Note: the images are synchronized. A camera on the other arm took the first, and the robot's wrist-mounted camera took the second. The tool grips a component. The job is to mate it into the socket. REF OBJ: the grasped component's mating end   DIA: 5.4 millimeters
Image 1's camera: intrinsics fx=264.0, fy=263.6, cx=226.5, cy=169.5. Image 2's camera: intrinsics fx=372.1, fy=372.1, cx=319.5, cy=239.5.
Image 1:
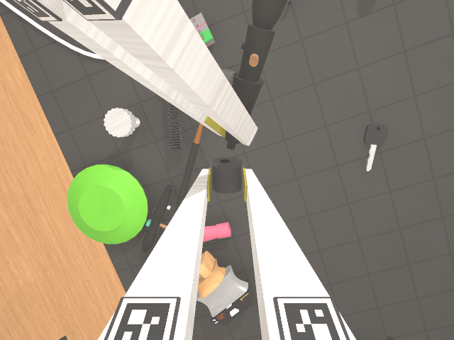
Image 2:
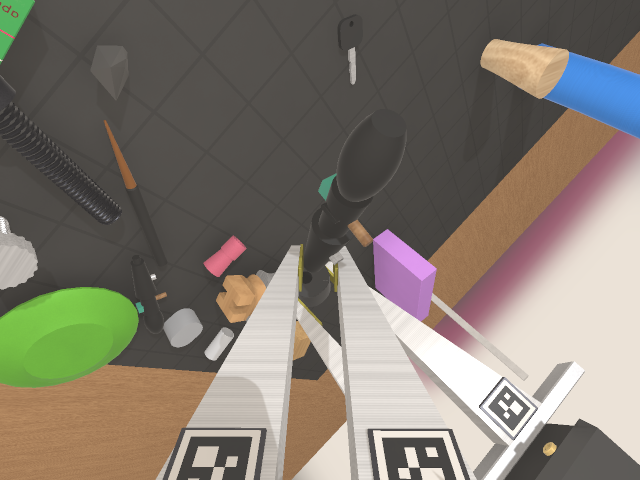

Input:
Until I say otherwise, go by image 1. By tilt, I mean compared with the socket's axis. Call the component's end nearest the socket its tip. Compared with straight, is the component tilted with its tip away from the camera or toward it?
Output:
It's tilted with its tip away from the camera.

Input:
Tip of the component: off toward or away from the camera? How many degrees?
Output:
Away, 10°

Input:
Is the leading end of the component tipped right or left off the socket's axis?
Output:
Left

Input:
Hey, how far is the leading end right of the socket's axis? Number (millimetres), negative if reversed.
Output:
+3

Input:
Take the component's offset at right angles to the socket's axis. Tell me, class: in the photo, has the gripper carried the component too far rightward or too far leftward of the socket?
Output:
It has carried it too far rightward.

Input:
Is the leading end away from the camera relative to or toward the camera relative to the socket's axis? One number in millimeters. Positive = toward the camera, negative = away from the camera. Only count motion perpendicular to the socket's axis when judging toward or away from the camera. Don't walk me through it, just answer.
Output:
+1

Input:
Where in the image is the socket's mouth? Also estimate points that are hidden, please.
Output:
(225, 161)

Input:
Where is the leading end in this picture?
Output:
(230, 147)

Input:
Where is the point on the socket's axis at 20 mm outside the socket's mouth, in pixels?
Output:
(225, 127)

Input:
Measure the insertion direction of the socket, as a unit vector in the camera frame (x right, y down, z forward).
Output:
[0.00, 0.91, 0.42]

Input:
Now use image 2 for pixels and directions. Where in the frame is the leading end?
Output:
(310, 267)

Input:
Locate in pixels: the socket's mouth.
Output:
(305, 277)

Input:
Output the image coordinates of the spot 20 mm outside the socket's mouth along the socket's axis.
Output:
(301, 261)

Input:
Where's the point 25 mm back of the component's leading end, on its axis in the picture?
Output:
(323, 242)

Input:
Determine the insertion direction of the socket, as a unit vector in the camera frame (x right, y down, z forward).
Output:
[0.04, 0.43, 0.90]

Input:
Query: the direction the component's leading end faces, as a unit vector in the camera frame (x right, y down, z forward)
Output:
[-0.23, 0.44, 0.87]

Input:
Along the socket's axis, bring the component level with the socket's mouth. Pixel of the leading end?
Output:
(311, 274)

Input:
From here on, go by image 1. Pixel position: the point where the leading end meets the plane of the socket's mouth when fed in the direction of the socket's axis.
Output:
(230, 161)
